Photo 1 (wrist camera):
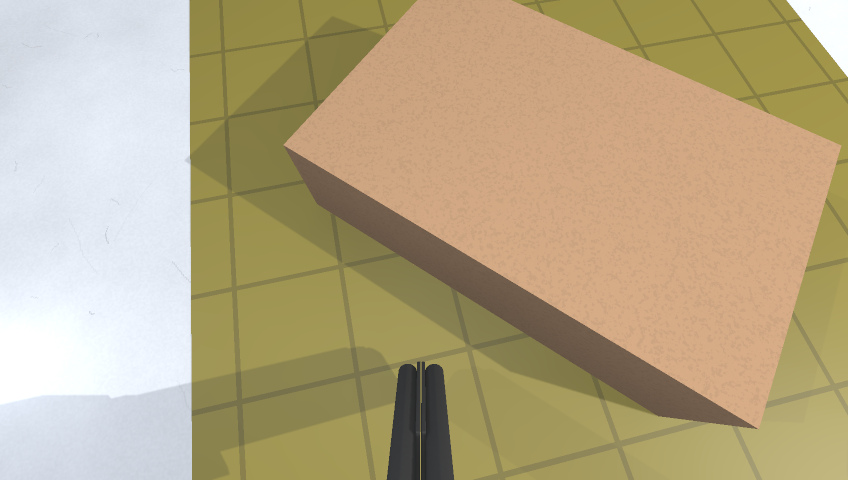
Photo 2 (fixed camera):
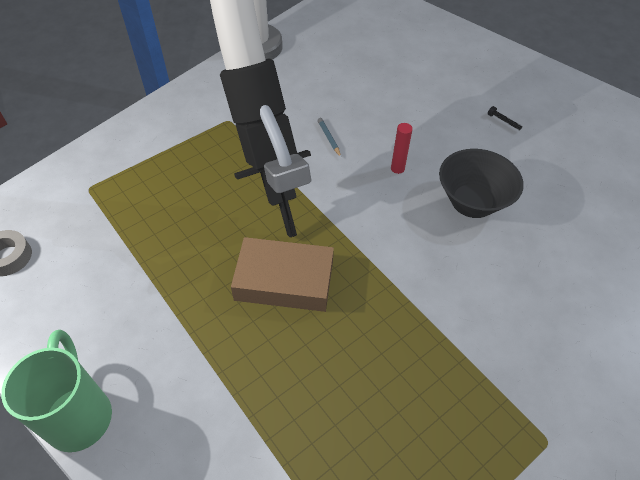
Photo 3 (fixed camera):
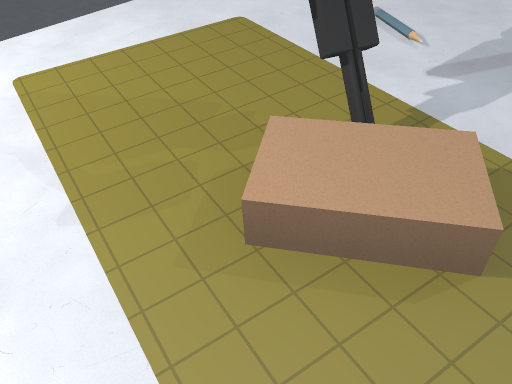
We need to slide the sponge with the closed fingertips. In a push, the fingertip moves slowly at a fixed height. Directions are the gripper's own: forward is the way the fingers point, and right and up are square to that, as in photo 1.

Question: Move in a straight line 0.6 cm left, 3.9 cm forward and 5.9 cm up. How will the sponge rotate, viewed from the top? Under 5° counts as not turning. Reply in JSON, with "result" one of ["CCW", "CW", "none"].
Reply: {"result": "CW"}

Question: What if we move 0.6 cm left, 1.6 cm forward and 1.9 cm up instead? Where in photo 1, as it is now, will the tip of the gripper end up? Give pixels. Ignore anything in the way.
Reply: (399, 287)

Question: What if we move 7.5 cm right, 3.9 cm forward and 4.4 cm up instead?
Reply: (661, 186)

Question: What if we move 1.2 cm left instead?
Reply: (371, 385)
